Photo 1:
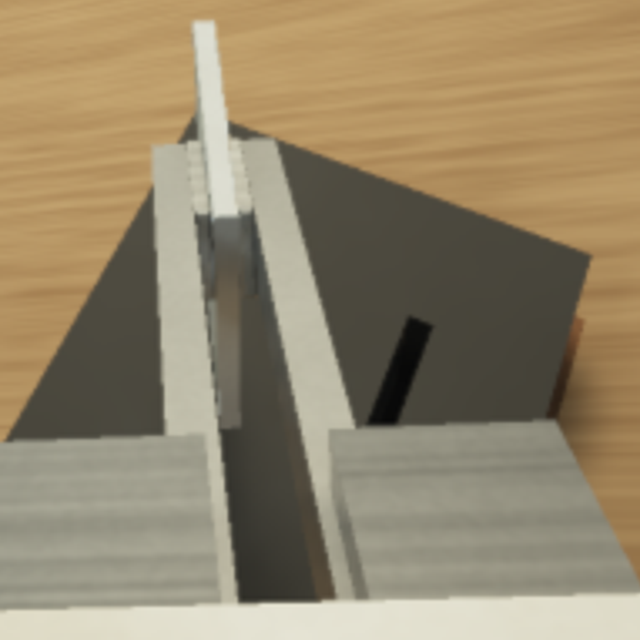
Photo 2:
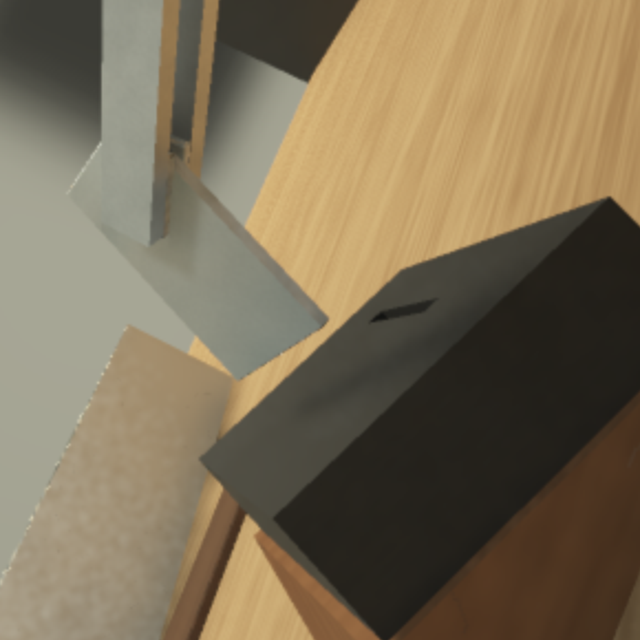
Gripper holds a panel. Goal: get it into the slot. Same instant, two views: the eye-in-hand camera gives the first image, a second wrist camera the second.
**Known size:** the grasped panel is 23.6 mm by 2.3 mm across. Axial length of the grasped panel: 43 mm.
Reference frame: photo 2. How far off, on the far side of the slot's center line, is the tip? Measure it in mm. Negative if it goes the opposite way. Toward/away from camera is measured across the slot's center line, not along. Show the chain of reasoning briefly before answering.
Photo 2: tip at (281, 352), slot at (400, 311)
Photo 1: tip at (220, 331), slot at (389, 404)
Let g be the gap along the axis, d the offset away from photo 2's camera, and s the offset to the right in photo 2
s ≈ -18.0 mm
In photo 2 it looks 6.7 mm out along the axis: 0.98 g + 0.18 d + 0.01 s = 6.7
In photo 1 it looks 2.7 mm out along the axis: 0.44 g + 0.82 d - 0.37 s = 2.7
Solving: g = 8.8 mm, d = -9.5 mm
Answer: -9.5

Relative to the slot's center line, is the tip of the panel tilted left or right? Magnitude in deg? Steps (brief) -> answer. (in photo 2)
Tip at (281, 352)
30 mm back along its center line: (150, 211)
If it were straight, that would be at (150, 211)
The difference has a component of 0.0 px right
At about 6.32 px/mm, that's 0.0 / 6.32 = 0.0 mm
Its back end leans asin(0.0 / 30) = 0° that way
Answer: 0°

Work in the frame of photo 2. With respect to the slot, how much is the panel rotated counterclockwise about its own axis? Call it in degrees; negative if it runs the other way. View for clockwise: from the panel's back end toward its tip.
+29

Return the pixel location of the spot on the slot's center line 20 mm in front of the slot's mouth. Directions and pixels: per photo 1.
(403, 321)

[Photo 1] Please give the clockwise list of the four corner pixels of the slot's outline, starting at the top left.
(408, 314), (433, 325), (367, 504), (340, 491)

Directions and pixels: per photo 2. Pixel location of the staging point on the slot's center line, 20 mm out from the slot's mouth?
(314, 221)

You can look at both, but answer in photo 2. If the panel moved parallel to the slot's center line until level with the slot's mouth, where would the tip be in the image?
(320, 395)

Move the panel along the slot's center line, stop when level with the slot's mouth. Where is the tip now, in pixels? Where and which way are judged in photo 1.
(221, 366)
